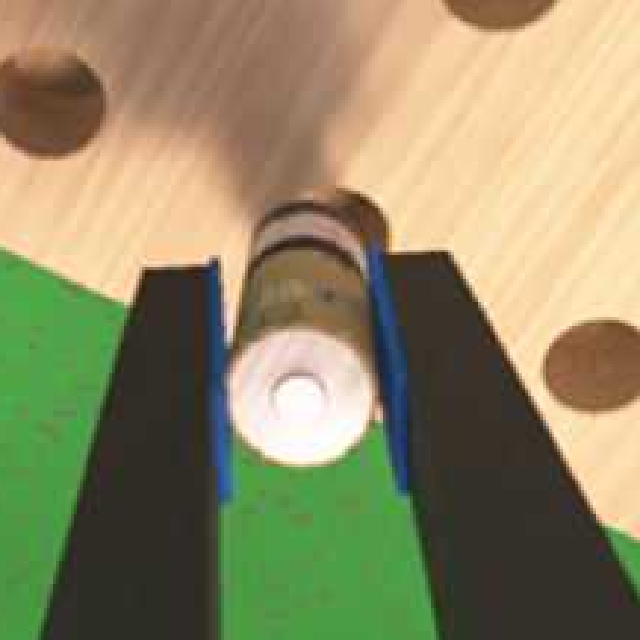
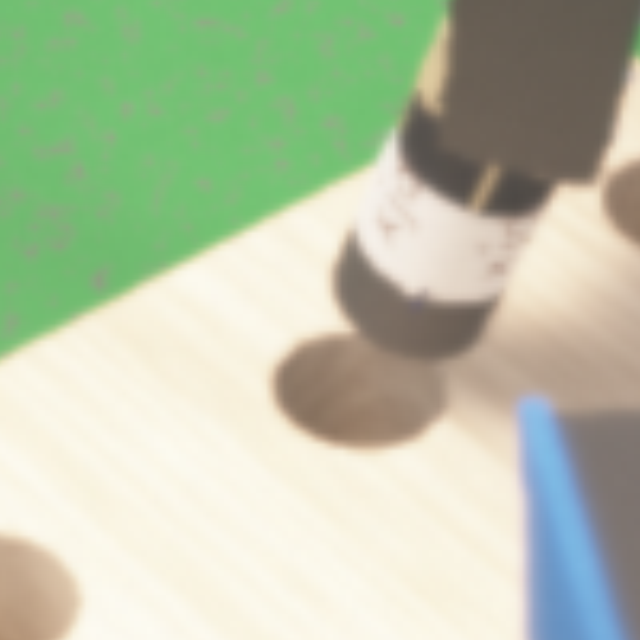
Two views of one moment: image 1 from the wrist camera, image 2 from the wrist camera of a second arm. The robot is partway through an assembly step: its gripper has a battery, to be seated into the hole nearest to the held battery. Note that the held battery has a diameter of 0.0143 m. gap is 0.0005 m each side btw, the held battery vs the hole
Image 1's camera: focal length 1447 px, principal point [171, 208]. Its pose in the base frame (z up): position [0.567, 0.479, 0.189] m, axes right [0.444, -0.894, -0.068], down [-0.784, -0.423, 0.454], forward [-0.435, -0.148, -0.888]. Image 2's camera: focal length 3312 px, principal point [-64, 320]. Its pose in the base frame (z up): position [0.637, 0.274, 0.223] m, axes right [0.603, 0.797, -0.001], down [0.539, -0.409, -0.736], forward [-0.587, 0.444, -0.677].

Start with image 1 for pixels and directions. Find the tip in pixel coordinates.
[306, 254]
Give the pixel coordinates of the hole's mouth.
[331, 240]
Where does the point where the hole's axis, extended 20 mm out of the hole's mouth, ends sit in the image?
[336, 320]
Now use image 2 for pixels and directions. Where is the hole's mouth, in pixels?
[359, 386]
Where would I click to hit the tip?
[405, 301]
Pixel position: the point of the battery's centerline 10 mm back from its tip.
[444, 222]
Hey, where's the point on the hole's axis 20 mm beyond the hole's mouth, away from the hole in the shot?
[379, 213]
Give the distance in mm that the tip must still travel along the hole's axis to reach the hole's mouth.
8.1 mm
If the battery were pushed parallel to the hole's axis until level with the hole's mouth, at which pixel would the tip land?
[396, 369]
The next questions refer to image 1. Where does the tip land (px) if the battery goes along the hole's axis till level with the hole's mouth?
[305, 224]
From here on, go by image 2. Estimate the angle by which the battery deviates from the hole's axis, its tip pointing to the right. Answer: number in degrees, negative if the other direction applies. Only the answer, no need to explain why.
-14
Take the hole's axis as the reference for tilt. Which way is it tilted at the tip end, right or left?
left
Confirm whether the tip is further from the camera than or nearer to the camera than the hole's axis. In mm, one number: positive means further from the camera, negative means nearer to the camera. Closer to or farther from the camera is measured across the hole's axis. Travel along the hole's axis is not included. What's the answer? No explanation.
2.7
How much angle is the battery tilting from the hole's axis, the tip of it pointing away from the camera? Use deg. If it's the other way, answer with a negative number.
2
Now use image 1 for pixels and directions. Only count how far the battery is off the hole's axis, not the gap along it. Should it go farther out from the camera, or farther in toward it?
Farther out from the camera, 2.5 mm.
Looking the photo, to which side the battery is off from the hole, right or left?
Left
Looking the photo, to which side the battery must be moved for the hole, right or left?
Right
